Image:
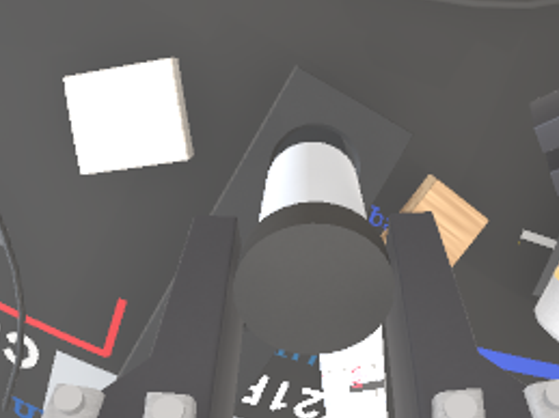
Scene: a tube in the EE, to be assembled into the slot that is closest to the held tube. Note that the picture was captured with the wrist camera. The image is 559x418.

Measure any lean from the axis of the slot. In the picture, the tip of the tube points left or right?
right

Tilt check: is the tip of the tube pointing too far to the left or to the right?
right

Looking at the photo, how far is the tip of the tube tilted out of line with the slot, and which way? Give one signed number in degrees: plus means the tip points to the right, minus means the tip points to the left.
3°

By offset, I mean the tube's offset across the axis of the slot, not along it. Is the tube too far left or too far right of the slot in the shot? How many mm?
Left, 2 mm

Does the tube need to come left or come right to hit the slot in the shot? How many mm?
Right, 2 mm

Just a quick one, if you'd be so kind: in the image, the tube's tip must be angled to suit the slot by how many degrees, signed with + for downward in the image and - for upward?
+10°

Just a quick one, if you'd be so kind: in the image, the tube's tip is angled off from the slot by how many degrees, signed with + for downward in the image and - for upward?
-10°

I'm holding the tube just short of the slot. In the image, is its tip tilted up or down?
Up
